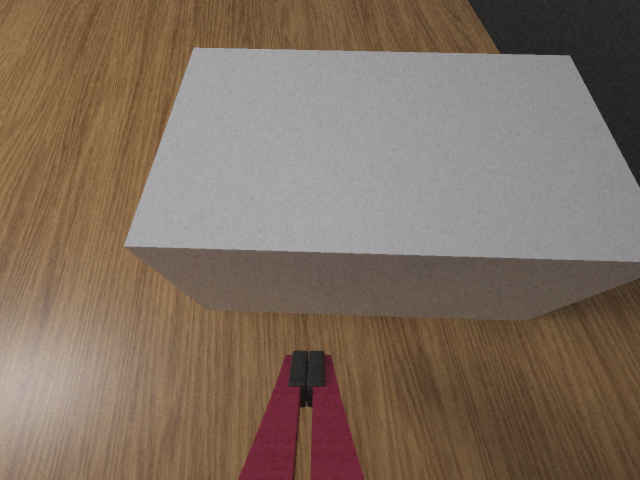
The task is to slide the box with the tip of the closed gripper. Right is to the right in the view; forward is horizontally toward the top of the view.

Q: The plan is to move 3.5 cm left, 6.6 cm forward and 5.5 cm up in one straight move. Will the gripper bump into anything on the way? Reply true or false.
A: true
